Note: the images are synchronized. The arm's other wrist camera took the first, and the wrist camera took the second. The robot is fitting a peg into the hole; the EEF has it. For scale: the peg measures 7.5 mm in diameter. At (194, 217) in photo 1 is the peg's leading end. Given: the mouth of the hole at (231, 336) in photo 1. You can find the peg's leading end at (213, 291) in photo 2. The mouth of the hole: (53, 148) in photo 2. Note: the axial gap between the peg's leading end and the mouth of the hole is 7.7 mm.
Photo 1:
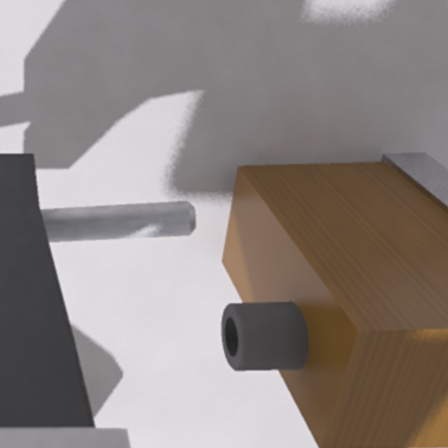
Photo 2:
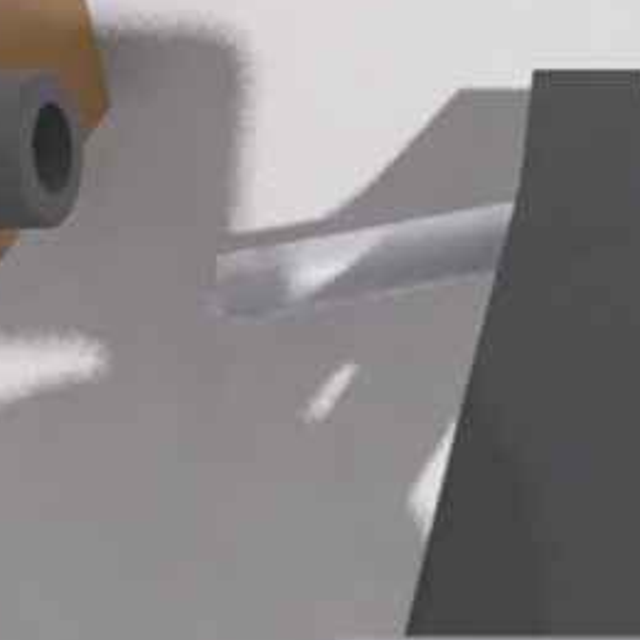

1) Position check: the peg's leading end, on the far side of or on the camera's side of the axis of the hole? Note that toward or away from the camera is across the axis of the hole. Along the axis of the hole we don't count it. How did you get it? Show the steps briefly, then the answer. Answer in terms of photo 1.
Photo 1: tip at (194, 217), hole at (231, 336)
Photo 2: tip at (213, 291), hole at (53, 148)
Let g be the gap along the axis, d the offset away from photo 1's camera, and s the offset downward in photo 1
s ≈ -25.3 mm
In photo 1 it looks 5.1 mm out along the axis: 0.95 g + 0.31 d + 0.03 s = 5.1
In photo 2 it looks 15.6 mm across the axis (down is positive): -0.9 d - 0.45 s = 15.6
Solving: g = 7.7 mm, d = -4.7 mm
Answer: camera's side
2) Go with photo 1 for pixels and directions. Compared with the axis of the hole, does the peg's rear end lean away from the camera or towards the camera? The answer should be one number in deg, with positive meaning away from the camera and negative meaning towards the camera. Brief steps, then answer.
If it were straight, the peg would be seen about 74° from end-on
It's seen about 84° from end-on
Its rear end leans 84 - 74 = 10° away from the camera, so its tip points towards the camera
Answer: 10
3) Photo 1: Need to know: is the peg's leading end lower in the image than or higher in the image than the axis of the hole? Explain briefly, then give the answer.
Tip at (194, 217), hole at (231, 336)
Gap along the axis ≈ 7.7 mm
Pushed straight in, it lands at (231, 216)
Its miss has a component of 120.0 px up in the image
Scale that way ≈ 4.75 px/mm
Offset = 120.0 / 4.75 = 25.3 mm
Answer: higher
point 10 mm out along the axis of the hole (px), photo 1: (184, 337)
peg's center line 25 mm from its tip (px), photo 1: (76, 224)
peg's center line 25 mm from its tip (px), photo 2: (447, 249)
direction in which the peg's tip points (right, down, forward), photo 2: [-0.98, 0.18, -0.04]
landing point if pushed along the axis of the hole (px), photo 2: (141, 293)
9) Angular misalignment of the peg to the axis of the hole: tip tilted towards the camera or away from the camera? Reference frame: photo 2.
towards
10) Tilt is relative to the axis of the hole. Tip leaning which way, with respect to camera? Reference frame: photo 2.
Toward the camera.
